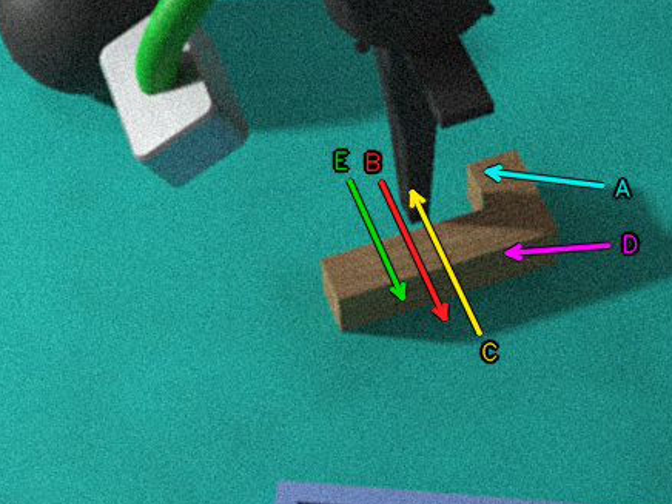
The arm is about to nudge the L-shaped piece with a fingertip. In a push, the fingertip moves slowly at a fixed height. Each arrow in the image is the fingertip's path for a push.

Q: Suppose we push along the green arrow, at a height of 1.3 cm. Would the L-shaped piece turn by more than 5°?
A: Yes.
